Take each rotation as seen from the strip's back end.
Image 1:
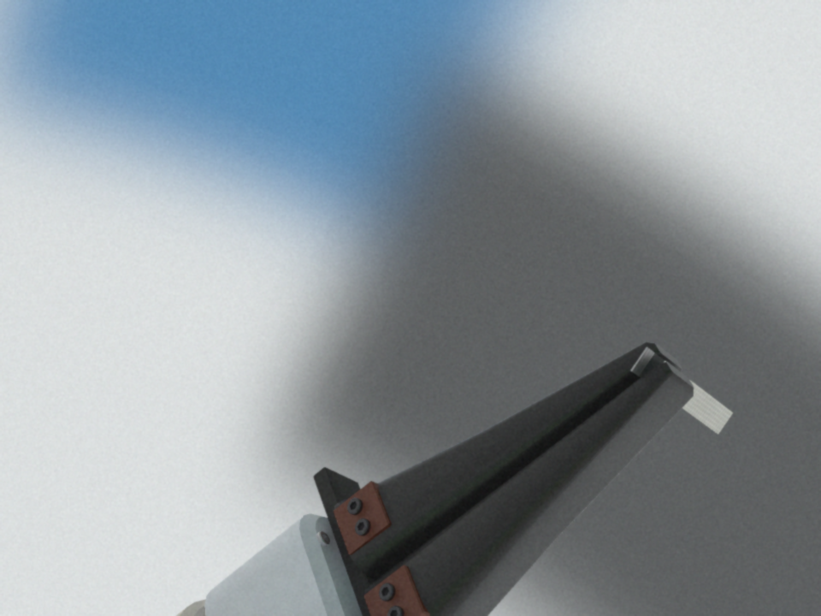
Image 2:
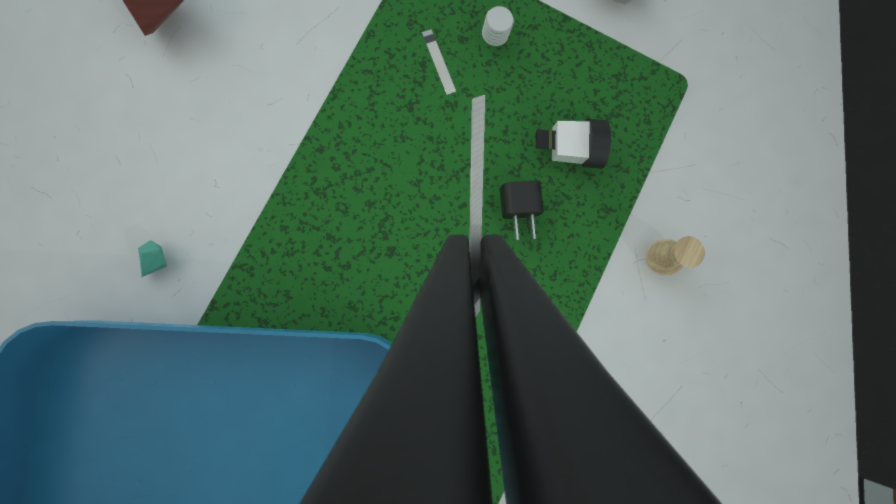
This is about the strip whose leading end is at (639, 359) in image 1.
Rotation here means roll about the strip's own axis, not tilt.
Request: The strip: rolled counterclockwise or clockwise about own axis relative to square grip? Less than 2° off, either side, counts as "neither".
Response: clockwise
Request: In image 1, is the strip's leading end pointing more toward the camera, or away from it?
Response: toward
